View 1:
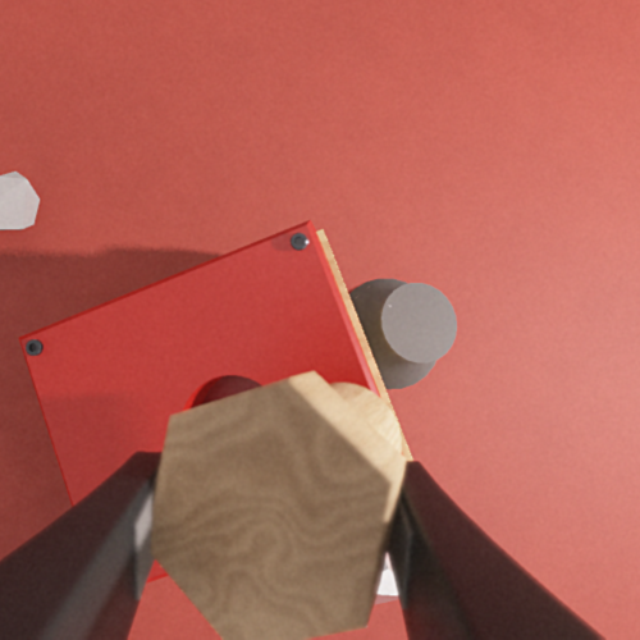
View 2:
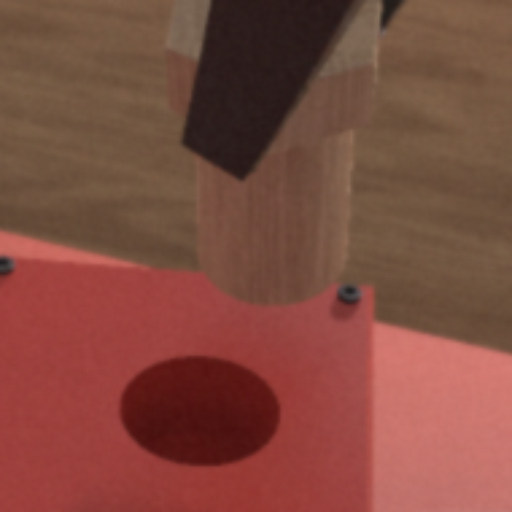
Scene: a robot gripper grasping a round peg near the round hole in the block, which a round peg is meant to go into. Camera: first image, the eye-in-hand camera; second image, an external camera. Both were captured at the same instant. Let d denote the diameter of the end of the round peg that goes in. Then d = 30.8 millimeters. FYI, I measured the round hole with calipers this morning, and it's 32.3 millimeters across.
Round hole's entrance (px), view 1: (231, 428)
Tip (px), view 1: (342, 441)
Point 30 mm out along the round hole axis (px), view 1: (203, 448)
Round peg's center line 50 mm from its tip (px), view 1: (287, 491)
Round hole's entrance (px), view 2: (200, 409)
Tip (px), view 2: (272, 251)
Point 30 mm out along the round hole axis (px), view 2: (207, 293)
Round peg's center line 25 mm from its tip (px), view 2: (273, 164)
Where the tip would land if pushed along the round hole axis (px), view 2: (266, 311)
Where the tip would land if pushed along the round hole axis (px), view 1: (345, 430)
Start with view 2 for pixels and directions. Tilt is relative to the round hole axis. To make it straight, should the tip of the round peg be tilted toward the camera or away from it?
The tip should be tilted 9° toward the camera.
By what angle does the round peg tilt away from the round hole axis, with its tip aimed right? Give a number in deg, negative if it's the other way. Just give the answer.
3
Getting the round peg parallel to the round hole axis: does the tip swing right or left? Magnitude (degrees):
Left, 3 degrees
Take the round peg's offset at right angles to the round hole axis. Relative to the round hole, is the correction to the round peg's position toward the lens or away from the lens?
Toward the lens
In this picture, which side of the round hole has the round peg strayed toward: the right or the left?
It has strayed toward the right.
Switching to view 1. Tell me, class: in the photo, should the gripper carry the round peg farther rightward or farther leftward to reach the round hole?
It should carry it farther leftward.
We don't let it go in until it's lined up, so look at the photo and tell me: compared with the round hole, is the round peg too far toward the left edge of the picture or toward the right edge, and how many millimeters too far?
Toward the right edge, 34 mm
